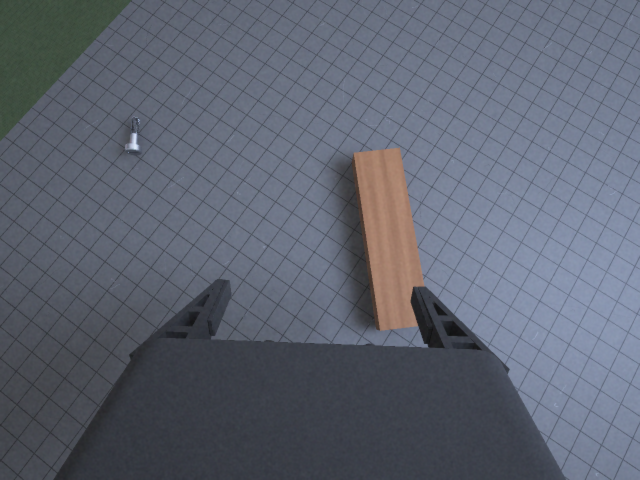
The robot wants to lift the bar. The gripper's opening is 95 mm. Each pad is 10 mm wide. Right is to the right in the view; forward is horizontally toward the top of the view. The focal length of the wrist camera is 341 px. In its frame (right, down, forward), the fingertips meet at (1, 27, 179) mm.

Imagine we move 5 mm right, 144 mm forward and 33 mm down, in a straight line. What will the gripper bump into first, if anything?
Nothing

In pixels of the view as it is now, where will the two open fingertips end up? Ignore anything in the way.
(260, 83) and (395, 87)

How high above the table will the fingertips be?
32 mm
